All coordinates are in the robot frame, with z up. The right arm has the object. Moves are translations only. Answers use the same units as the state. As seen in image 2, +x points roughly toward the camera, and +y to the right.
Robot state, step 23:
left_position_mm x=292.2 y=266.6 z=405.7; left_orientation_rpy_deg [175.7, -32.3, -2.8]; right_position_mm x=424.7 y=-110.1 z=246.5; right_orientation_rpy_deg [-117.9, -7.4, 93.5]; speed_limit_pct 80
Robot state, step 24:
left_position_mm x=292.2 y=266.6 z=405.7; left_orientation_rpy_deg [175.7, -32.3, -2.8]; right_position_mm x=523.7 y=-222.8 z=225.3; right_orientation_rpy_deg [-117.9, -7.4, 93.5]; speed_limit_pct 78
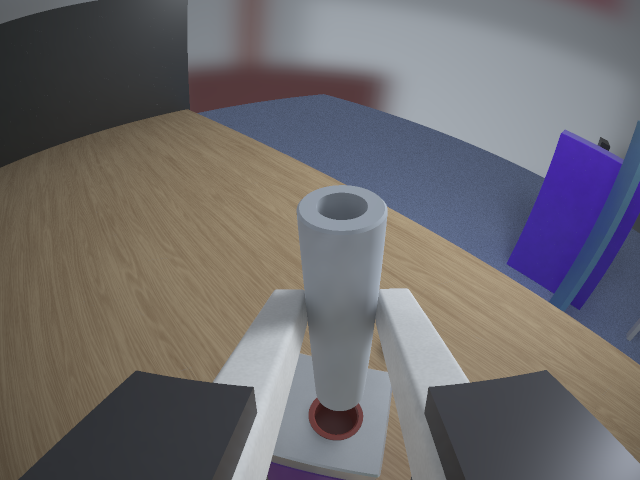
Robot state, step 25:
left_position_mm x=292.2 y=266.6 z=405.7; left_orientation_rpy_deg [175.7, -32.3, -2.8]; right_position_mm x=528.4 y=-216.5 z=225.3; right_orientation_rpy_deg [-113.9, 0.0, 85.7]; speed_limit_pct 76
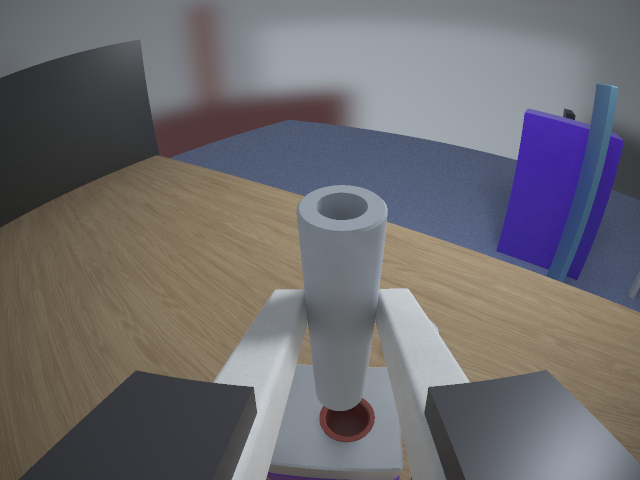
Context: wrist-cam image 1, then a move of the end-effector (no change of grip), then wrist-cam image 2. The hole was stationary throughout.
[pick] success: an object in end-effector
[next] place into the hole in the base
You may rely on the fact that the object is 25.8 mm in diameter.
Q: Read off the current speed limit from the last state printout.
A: 76%

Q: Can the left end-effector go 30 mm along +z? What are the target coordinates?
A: x=292.2 y=266.6 z=435.7

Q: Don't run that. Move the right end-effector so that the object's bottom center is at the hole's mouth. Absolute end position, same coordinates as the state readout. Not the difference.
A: x=527.5 y=-211.8 z=188.2
